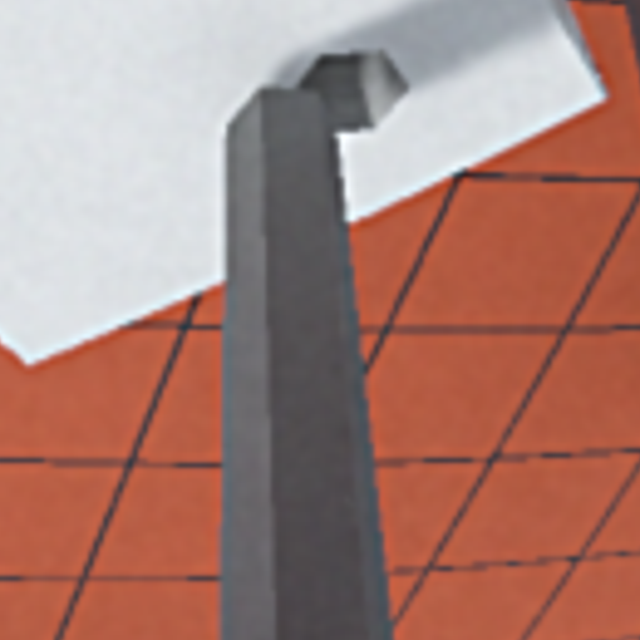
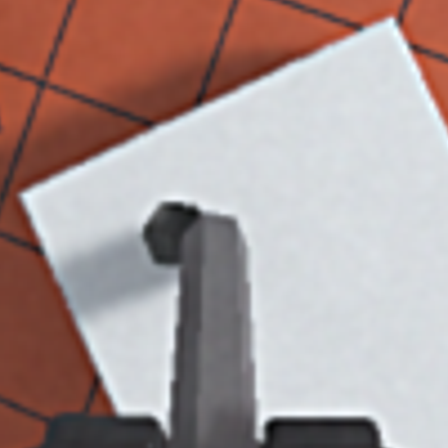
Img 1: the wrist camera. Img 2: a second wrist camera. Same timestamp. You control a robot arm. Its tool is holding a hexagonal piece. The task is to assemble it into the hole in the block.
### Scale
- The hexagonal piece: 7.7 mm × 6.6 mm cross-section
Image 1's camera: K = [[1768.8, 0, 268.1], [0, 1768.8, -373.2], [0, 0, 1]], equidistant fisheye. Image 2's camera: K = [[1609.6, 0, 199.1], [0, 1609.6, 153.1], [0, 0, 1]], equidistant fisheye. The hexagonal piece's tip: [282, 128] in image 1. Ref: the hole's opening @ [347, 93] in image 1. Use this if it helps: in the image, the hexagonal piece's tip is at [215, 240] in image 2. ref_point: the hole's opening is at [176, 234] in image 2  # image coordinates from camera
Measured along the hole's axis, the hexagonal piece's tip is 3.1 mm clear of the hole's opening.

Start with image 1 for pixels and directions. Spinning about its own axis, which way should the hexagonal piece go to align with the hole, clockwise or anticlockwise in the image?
It should go anticlockwise.
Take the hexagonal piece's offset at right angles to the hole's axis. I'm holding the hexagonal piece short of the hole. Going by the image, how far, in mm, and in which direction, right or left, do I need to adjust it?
4.9 mm, right
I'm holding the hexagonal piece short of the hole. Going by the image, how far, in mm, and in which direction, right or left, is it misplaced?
4.9 mm, left
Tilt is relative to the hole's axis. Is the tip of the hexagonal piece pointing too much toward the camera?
No
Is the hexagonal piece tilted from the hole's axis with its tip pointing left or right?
Right
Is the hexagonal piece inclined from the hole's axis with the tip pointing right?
Yes
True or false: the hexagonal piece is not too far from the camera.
True
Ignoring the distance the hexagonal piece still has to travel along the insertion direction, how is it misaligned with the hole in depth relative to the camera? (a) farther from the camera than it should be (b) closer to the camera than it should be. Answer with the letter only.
b
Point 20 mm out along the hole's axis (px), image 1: [409, 314]
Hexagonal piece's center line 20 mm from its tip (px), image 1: [290, 290]
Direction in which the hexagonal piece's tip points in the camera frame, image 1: [-0.02, -0.20, 0.98]
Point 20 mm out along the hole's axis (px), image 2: [148, 230]
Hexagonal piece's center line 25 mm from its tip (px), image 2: [214, 309]
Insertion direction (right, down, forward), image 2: [0.13, 0.07, 0.99]
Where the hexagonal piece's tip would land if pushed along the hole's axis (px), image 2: [218, 240]
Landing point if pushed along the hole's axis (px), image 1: [274, 97]
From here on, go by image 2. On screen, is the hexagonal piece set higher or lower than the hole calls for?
lower
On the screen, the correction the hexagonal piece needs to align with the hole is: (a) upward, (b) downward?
(a) upward
